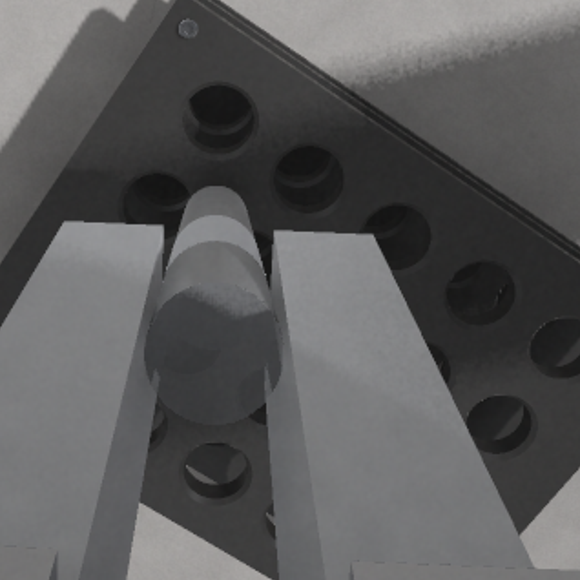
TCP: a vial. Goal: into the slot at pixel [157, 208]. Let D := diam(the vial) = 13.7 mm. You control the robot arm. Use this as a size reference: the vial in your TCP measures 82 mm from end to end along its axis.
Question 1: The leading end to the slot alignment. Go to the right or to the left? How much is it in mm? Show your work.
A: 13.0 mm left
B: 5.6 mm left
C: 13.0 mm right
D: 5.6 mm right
Leading end at (215, 216), slot at (157, 208)
Gap along the axis ≈ 4.1 mm
Pushed straight in, it lands at (216, 209)
Its miss has a component of 58.3 px to the right
Scale that way ≈ 4.48 px/mm
Offset = 58.3 / 4.48 = 13.0 mm
Answer: A

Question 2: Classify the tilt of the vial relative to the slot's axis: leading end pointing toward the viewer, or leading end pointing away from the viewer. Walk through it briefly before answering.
If it were straight, the vial would be seen about 23° from end-on
It's seen about 9° from end-on
Its tail end leans 23 - 9 = 14° toward the viewer, so its leading end points away from the viewer
Answer: Away
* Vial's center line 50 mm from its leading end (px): (215, 273)
